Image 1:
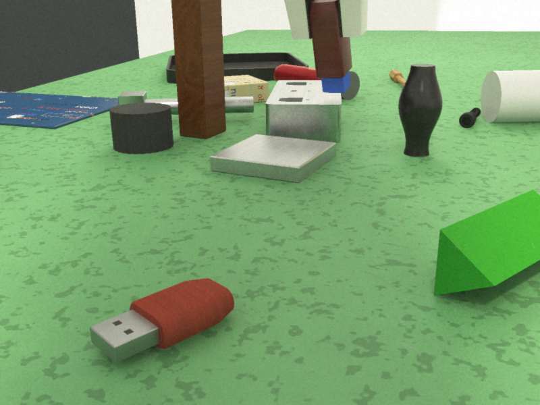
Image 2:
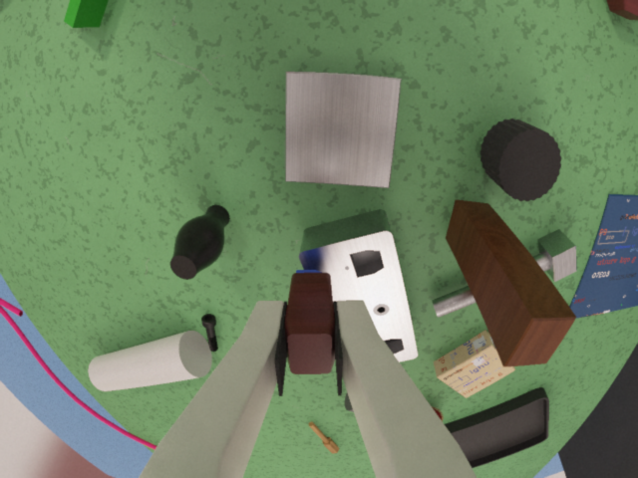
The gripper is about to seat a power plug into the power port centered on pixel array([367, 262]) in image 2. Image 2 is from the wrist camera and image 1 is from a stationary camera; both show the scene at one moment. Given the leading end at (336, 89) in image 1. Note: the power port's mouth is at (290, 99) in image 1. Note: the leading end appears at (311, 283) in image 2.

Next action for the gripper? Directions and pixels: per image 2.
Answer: Tilt the power plug's tail end 4° left and 11° to the far side, pivoting on its leading end. Twist it 17° counterclockwise, as seen from its tail end. Shift the power plug 24.6 mm right and 6.8 mm to the near side. Then slide it straight in.
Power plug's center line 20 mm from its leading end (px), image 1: (332, 54)
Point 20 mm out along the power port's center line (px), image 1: (290, 63)
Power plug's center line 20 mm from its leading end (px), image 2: (311, 306)
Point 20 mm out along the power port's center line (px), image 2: (370, 291)
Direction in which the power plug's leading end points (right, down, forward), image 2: [-0.01, -0.34, 0.94]
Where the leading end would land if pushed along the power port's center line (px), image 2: (312, 274)
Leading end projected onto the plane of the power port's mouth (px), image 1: (335, 100)

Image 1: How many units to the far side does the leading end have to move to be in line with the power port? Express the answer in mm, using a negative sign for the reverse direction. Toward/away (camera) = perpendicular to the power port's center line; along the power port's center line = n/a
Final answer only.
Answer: 1.1

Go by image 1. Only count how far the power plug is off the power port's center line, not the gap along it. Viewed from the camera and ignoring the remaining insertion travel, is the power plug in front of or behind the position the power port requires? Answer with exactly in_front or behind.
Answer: in_front
